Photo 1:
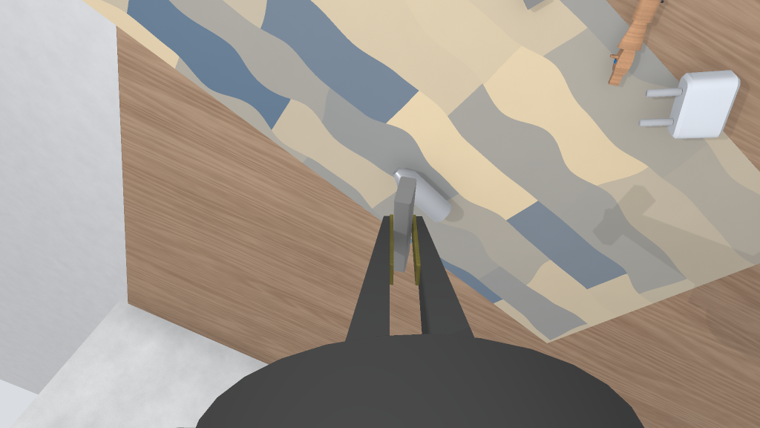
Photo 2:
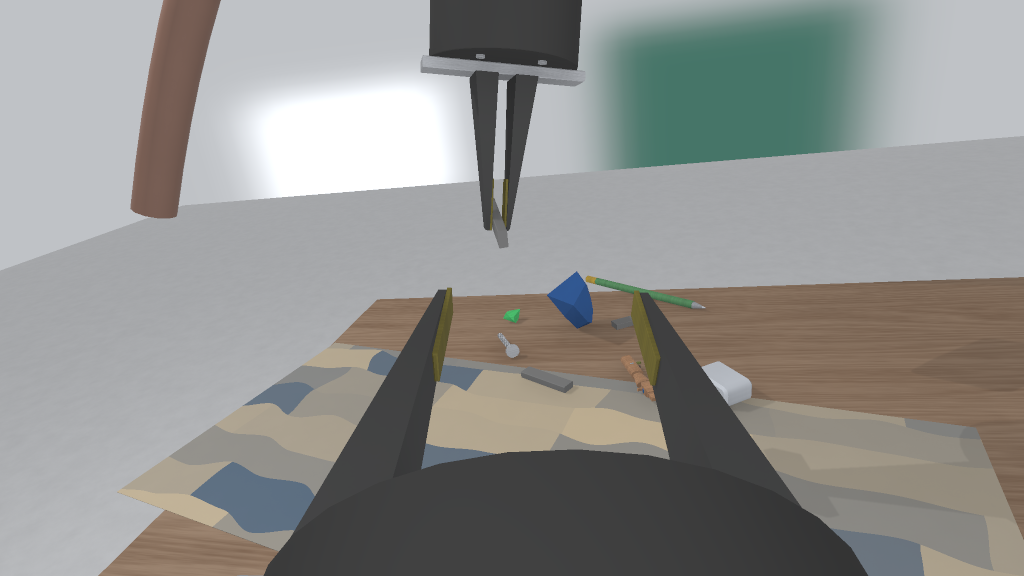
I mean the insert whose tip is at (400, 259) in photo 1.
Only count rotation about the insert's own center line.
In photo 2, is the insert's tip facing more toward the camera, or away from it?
toward

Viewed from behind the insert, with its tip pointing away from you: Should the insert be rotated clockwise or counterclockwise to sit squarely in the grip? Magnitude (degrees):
counterclockwise, 12°

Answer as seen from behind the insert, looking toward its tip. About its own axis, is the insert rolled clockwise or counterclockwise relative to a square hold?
clockwise

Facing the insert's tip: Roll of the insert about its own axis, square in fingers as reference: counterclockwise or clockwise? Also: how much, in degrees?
counterclockwise, 12°

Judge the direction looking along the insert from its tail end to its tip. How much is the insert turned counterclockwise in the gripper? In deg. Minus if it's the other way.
-12
